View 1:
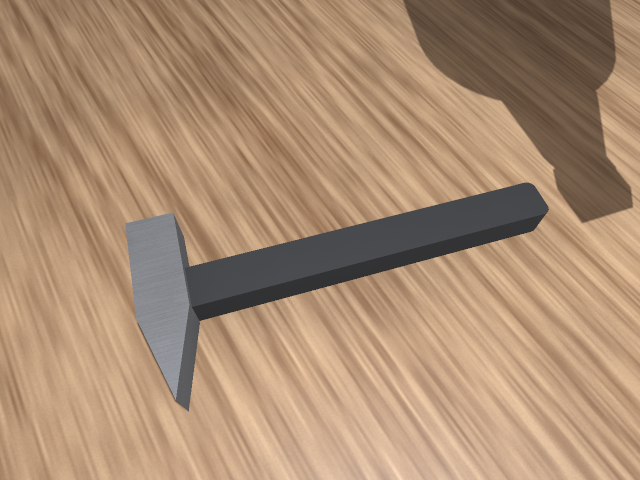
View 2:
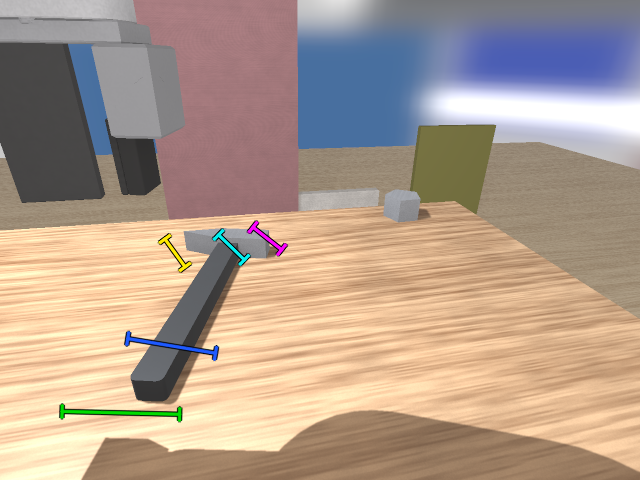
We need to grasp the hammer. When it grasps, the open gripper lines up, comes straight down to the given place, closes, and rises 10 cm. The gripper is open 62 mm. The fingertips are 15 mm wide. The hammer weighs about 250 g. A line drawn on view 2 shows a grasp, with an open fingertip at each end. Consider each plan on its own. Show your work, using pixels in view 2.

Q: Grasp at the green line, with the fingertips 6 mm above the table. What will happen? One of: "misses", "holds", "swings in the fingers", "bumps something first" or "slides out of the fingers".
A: Open fingertips: (62, 411) and (179, 414)
Way in: clear.
Between the pads: nothing. They close 5 mm to the side of it.
Answer: misses

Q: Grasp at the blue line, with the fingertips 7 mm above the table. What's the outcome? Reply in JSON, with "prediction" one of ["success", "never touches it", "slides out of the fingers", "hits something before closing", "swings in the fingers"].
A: Open fingertips: (127, 338) and (215, 353)
Way in: clear.
The fingers overlap it by 9 mm from their tips.
Width at the pads: 20 mm
Once gripped, the pads press on it about 5° from head-on.
Weight: about 250 g
Center of mass: (231, 248), 131 mm horizontally from the middle of where it's gripped
That's more twist than the pads can resist.
Answer: {"prediction": "swings in the fingers"}
